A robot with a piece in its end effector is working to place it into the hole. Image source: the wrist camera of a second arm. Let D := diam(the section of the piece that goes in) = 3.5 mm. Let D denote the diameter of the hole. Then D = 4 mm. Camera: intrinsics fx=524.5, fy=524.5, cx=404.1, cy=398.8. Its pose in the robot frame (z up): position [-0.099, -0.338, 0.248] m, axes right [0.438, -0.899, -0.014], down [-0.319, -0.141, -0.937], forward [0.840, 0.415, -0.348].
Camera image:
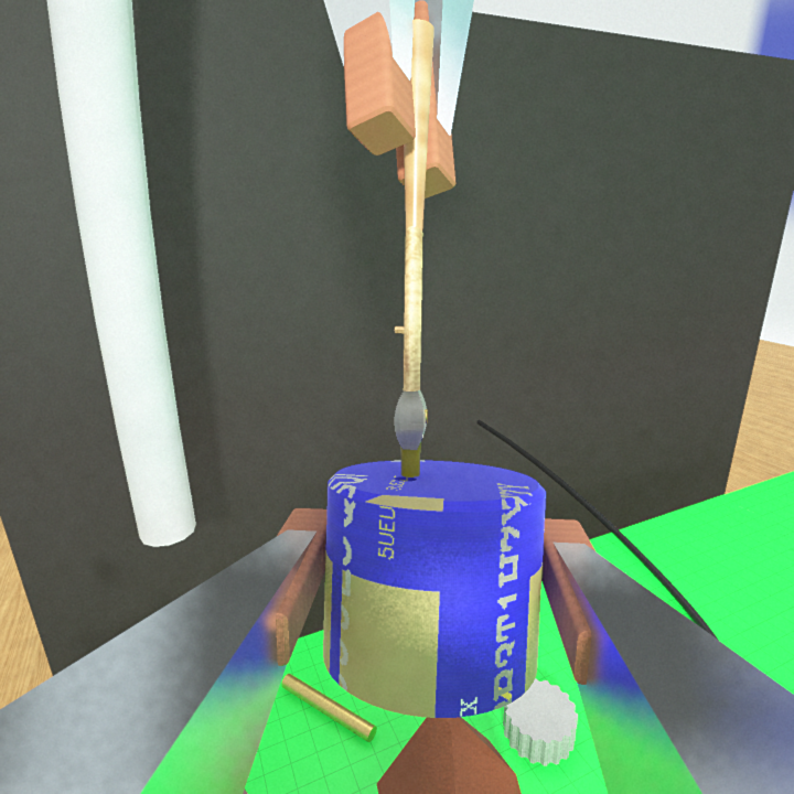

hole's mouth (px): (405, 479)
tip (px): (410, 475)
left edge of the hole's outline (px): (394, 478)
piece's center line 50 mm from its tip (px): (414, 192)
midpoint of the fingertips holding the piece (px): (406, 160)
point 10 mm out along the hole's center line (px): (407, 423)
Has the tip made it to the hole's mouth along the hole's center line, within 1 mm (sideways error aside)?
yes
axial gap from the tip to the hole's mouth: 0.4 mm
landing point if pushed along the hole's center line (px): (410, 477)
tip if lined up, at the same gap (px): (405, 476)
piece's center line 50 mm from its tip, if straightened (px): (420, 196)
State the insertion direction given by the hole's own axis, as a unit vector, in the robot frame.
[-0.29, -0.09, -0.95]
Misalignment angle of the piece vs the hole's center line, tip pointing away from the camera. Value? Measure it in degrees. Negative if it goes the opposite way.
3
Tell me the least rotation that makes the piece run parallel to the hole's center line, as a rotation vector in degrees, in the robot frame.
[0, 3, 0]
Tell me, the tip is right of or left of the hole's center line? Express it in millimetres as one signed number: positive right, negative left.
0.9
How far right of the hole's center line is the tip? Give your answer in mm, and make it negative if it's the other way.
0.9
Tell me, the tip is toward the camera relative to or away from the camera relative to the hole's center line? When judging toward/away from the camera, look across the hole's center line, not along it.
away
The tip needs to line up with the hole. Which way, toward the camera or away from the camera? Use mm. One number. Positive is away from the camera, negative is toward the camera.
-1.8
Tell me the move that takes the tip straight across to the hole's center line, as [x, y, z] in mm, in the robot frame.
[-1.9, 0.0, 0.6]
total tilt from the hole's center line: 3°
